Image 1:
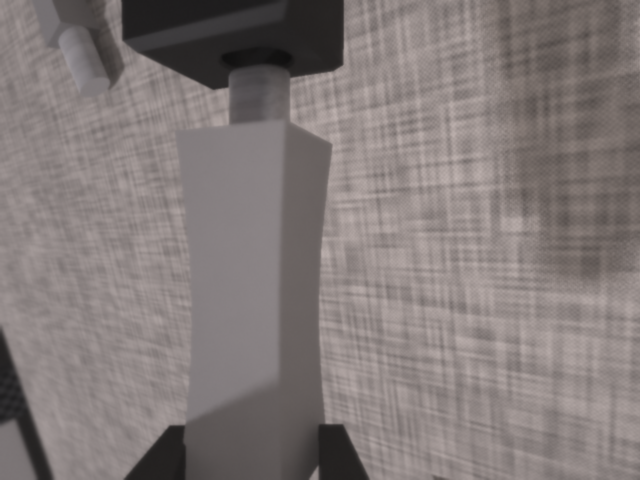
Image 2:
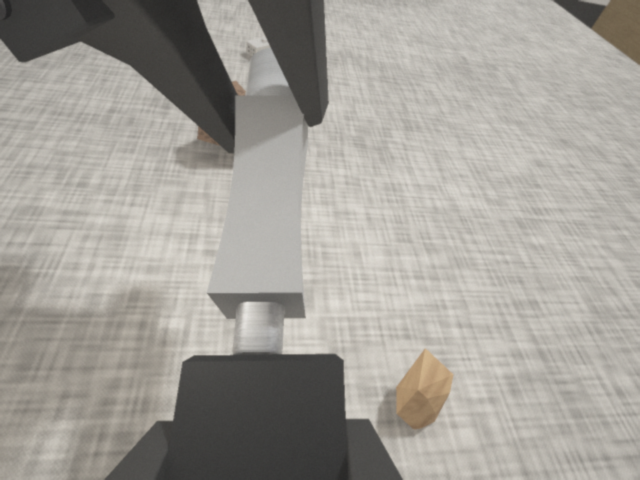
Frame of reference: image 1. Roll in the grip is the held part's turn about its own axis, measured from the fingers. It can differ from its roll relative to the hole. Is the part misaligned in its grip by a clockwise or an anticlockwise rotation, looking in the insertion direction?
Anticlockwise
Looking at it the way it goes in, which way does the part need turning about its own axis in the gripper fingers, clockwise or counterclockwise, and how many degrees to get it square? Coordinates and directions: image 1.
23.3° clockwise
